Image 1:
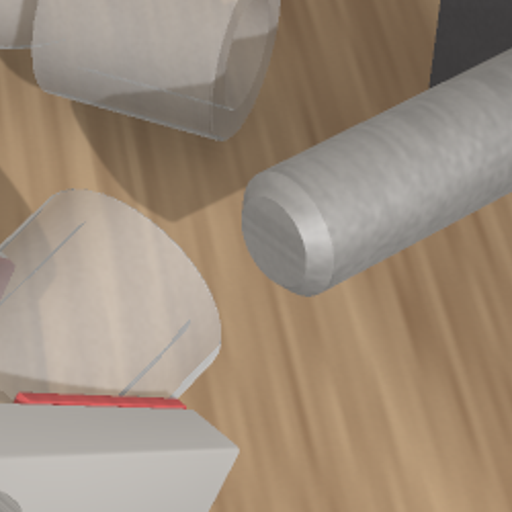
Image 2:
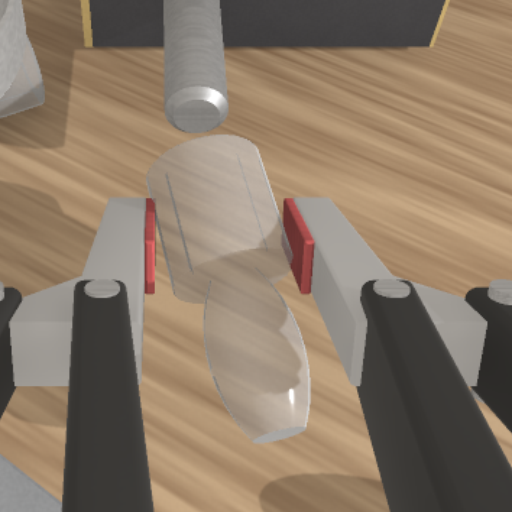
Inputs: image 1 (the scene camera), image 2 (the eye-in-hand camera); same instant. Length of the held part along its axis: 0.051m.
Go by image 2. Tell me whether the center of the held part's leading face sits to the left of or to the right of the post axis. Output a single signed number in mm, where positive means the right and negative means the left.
+0.6
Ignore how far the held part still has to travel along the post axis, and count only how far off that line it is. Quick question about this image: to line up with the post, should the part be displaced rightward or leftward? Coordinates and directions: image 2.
It should be displaced leftward.
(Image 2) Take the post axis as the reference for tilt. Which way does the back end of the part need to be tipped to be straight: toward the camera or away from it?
The back end needs to be tipped toward the camera.
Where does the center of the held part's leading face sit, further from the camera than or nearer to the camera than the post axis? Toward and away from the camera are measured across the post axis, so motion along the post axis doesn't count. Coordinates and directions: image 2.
nearer
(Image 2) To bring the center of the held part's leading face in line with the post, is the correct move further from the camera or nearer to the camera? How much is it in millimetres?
4.7 mm further
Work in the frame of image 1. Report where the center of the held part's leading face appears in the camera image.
(130, 280)
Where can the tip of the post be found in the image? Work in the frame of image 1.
(273, 241)
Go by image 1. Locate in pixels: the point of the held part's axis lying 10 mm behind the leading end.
(65, 345)
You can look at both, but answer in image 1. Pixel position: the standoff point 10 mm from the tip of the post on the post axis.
(197, 280)
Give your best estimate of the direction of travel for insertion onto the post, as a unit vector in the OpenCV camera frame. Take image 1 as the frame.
[0.79, -0.43, 0.45]
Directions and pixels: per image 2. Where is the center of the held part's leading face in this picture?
(202, 168)
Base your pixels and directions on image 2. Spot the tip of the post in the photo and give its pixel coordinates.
(196, 116)
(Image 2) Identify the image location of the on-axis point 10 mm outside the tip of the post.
(198, 151)
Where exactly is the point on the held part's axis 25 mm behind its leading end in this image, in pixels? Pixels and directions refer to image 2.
(236, 286)
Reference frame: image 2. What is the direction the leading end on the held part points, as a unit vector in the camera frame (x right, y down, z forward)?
[-0.21, -0.86, 0.46]
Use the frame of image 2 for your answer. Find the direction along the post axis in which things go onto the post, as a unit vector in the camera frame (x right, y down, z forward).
[0.00, -0.79, 0.62]
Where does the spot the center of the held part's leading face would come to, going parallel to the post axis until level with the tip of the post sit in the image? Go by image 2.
(199, 100)
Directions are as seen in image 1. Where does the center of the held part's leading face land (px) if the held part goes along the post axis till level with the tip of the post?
(278, 205)
